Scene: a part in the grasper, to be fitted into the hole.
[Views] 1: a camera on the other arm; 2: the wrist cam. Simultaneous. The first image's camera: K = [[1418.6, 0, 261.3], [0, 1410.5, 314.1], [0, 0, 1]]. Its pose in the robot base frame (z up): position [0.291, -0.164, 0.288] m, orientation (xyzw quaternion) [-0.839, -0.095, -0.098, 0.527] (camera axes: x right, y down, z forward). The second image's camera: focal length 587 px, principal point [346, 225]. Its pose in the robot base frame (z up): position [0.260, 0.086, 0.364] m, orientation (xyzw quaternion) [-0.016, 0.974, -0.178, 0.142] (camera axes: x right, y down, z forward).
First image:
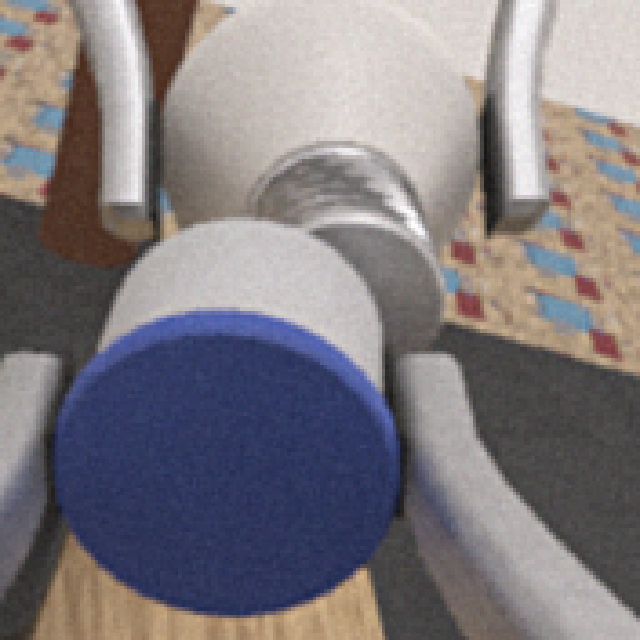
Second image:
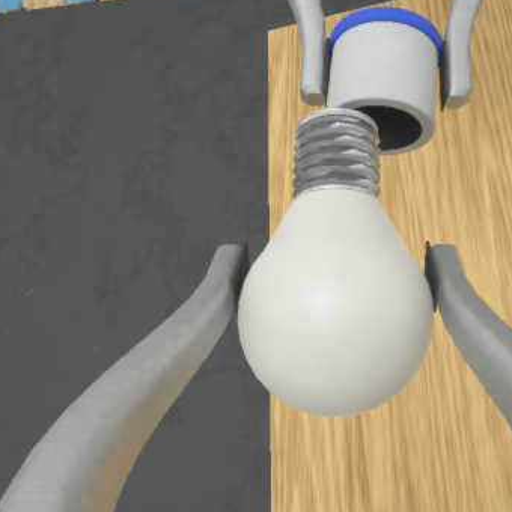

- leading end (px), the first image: [348, 307]
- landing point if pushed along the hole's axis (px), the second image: [338, 120]
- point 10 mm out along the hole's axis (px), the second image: [376, 157]

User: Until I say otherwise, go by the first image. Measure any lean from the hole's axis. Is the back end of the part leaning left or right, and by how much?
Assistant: Left, 5°

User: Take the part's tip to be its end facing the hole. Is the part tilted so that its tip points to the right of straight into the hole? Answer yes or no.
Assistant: yes
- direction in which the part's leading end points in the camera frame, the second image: [0.00, -0.93, 0.37]
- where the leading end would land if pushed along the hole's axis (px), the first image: [347, 319]
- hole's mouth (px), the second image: [379, 129]
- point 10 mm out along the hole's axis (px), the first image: [251, 306]
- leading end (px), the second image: [337, 129]

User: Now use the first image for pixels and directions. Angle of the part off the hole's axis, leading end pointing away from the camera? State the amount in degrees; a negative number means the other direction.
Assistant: 0
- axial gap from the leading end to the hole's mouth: 3.3 mm
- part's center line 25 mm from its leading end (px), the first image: [333, 229]
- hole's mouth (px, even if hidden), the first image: [245, 342]
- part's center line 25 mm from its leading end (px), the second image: [336, 205]

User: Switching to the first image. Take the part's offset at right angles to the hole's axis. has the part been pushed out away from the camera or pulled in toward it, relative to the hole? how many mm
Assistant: pulled in toward the camera, 4.5 mm

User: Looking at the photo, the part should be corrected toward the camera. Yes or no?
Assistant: No
